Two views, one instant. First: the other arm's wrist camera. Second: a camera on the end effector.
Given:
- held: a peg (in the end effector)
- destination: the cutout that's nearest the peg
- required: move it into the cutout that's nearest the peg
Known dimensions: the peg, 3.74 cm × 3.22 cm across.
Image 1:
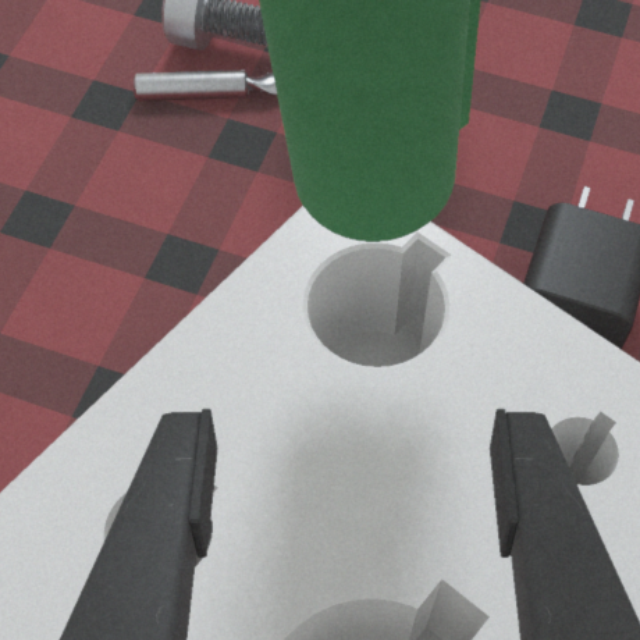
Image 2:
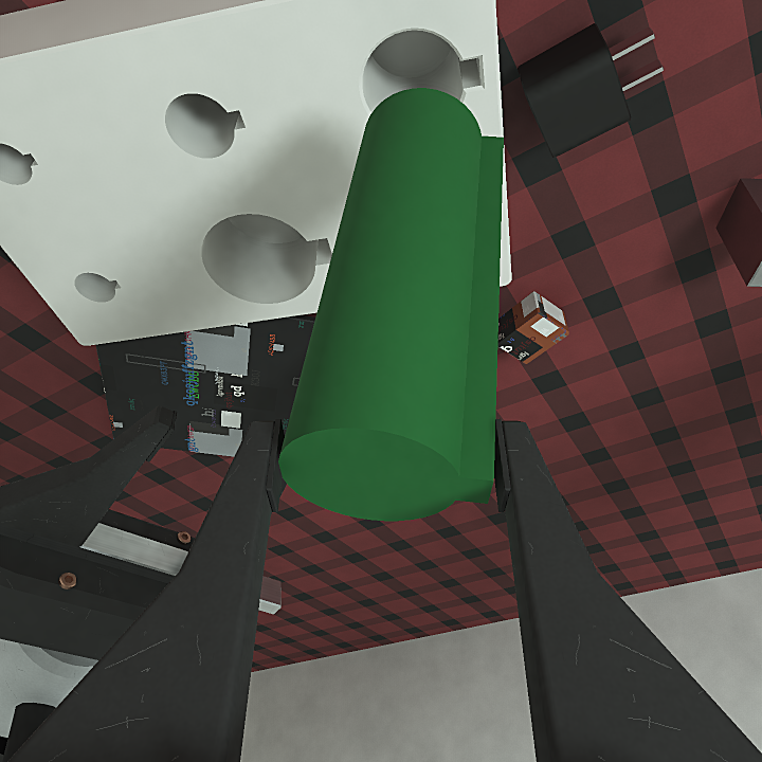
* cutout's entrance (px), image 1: [376, 303]
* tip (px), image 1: [374, 169]
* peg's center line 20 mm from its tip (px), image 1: [371, 110]
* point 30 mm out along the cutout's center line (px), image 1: [381, 229]
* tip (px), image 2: [422, 146]
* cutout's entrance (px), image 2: [413, 86]
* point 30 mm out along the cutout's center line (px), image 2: [415, 134]
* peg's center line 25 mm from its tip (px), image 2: [413, 203]
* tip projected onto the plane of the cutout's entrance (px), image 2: [417, 71]
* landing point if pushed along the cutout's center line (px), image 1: [368, 288]

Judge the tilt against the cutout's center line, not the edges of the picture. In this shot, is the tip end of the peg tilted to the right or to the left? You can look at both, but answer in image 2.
It's tilted to the right.

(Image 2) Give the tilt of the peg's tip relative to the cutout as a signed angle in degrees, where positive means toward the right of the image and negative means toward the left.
+7°

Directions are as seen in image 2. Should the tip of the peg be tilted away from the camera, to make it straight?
Yes

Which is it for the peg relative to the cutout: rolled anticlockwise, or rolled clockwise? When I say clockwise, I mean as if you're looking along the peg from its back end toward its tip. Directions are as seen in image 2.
clockwise

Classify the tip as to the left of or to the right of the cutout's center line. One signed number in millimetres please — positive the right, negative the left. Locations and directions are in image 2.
+2

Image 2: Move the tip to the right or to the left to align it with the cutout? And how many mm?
2 mm left

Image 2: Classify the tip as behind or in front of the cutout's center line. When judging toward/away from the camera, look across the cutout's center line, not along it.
in front

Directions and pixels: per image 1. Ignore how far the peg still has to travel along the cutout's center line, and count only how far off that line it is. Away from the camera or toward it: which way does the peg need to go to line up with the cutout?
toward

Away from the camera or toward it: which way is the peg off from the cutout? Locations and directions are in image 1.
away

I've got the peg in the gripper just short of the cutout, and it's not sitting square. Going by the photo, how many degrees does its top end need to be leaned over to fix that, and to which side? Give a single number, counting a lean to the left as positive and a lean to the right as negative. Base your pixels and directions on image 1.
-3°

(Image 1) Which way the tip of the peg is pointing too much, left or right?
It points too much to the right.
